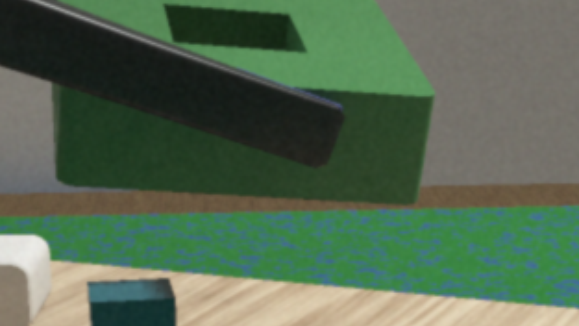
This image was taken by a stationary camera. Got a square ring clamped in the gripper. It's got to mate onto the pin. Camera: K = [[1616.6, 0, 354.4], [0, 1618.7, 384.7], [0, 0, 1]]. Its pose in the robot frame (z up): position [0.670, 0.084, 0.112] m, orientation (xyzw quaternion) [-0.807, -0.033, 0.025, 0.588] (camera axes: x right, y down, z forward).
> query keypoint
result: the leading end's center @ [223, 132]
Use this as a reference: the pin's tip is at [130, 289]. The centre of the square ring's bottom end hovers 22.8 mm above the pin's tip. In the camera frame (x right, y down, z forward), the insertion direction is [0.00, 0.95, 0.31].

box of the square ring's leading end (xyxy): [50, 66, 421, 207]
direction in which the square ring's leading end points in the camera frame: [-0.13, 0.87, 0.47]
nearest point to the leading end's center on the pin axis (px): [123, 135]
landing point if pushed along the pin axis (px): [227, 285]
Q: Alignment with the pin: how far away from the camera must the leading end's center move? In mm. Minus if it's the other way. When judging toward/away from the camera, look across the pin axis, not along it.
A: -0.9
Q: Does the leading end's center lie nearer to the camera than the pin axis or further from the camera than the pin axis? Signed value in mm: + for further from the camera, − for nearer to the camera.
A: 0.9
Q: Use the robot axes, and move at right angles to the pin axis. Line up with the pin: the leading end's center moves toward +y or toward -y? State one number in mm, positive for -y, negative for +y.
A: 3.6
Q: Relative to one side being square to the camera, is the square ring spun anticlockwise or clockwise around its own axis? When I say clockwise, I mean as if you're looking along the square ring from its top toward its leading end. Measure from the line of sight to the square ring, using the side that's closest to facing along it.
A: anticlockwise
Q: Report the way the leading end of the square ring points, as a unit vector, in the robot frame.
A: [-0.15, 0.17, -0.98]
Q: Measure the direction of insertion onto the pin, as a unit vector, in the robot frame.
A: [0.00, 0.00, -1.00]
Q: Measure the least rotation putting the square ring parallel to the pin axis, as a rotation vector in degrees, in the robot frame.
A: [-10, -8, 0]
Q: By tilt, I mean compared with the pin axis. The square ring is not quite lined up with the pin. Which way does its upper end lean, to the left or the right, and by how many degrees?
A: To the right, 6°
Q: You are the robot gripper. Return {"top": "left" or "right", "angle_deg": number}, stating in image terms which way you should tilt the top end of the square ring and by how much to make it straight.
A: {"top": "left", "angle_deg": 6}
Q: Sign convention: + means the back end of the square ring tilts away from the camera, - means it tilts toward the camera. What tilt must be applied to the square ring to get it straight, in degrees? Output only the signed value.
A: +11
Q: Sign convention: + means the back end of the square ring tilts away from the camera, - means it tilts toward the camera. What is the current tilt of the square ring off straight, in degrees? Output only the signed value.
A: -11
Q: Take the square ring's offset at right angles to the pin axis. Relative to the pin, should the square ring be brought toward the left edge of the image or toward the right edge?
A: It should be brought toward the left edge.
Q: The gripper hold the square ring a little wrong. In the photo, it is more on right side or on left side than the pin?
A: Right side
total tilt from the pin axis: 13°
